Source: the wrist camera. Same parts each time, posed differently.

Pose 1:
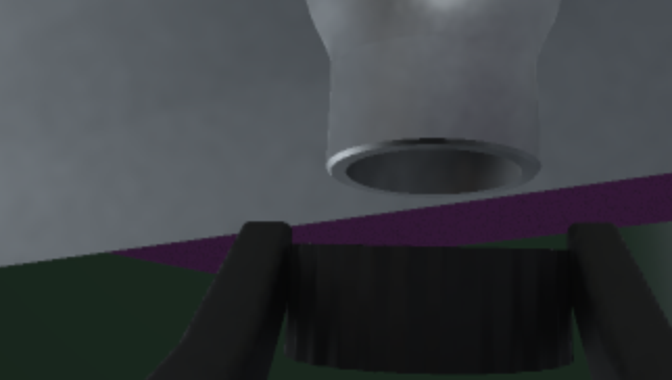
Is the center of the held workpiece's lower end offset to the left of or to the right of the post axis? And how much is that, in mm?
Left, 1 mm

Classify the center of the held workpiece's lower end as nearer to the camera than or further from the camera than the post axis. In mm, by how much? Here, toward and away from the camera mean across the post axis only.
Nearer, 11 mm

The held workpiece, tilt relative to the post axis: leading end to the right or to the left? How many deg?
Right, 1°
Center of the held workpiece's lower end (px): (430, 246)

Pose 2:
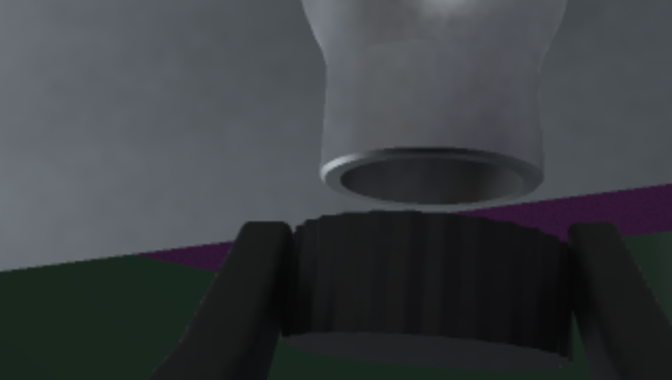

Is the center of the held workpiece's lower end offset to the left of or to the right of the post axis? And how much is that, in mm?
0 mm

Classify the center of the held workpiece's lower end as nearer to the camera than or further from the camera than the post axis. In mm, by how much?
Nearer, 5 mm

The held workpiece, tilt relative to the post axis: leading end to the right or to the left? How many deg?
Right, 3°
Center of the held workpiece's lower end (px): (432, 244)

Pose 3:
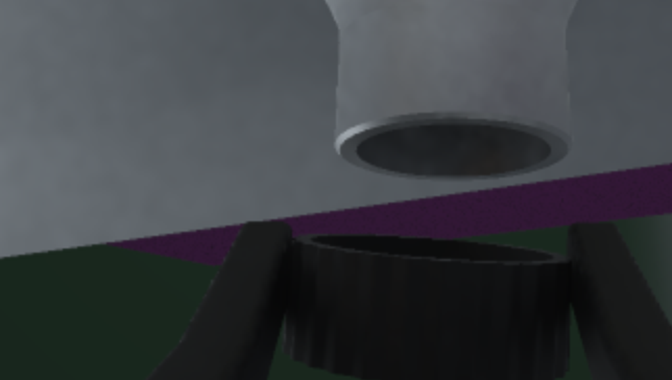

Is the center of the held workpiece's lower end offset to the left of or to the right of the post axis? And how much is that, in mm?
Left, 3 mm

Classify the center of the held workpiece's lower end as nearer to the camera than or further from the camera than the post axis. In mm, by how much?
Further, 5 mm

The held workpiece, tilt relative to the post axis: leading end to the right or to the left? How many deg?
Right, 4°
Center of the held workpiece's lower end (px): (431, 247)

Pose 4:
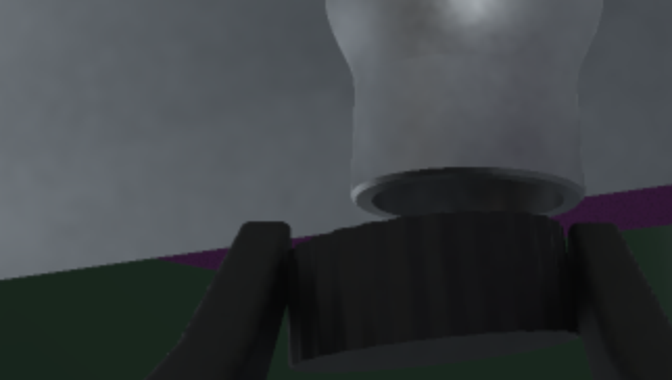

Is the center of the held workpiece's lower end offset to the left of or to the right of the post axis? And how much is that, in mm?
Left, 7 mm

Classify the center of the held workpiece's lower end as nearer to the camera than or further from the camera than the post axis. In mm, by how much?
Nearer, 1 mm

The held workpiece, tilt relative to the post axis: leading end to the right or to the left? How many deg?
Left, 6°
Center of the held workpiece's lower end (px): (424, 244)

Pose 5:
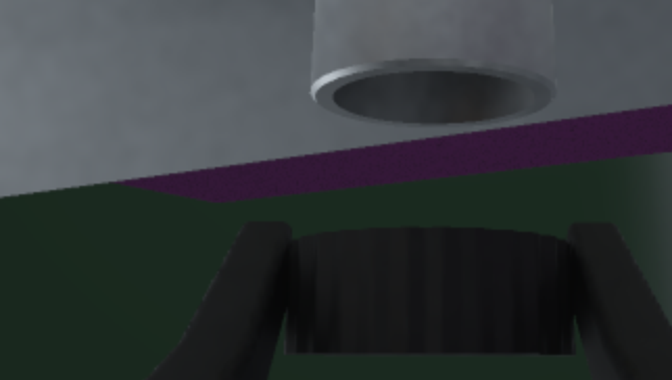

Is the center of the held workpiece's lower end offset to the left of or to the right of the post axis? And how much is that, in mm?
Left, 1 mm

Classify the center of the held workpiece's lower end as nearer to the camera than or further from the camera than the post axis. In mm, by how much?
Further, 13 mm

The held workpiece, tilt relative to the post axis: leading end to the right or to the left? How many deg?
0°
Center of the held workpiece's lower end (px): (429, 245)

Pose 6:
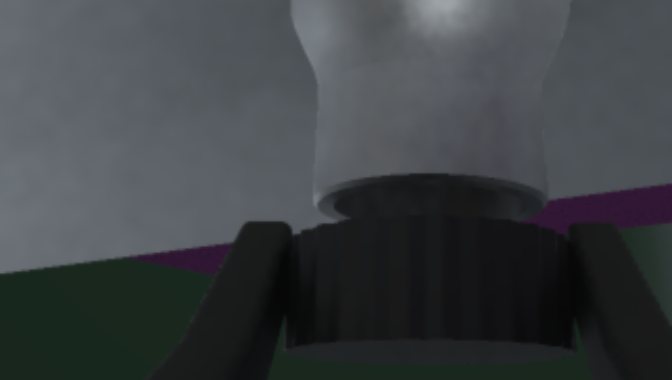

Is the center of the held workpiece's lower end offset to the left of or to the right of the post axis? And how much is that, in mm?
0 mm

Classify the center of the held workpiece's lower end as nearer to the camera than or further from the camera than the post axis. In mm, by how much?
0 mm

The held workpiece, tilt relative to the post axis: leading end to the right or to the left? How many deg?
0°
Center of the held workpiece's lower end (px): (429, 244)

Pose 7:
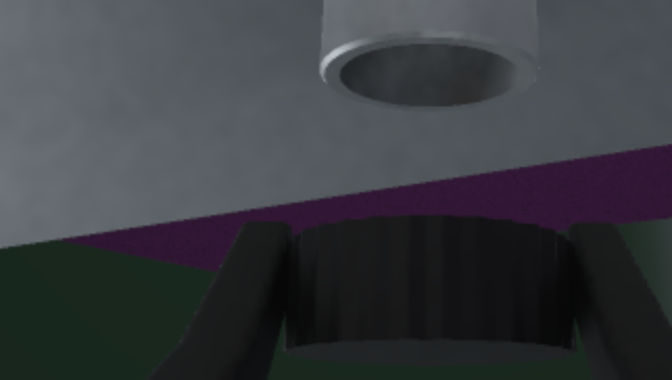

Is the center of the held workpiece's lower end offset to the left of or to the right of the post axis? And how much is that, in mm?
0 mm

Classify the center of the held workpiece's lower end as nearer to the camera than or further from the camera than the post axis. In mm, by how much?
0 mm

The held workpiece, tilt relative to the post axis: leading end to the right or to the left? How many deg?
0°
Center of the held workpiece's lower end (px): (429, 244)

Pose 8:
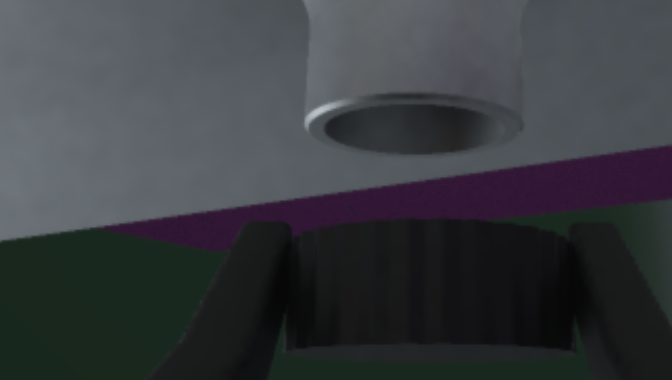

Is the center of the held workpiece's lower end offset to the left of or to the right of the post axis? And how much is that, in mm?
Right, 3 mm

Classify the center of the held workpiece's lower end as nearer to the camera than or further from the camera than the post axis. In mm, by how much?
Nearer, 5 mm

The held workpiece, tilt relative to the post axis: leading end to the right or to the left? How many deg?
0°
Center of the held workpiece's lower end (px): (429, 245)
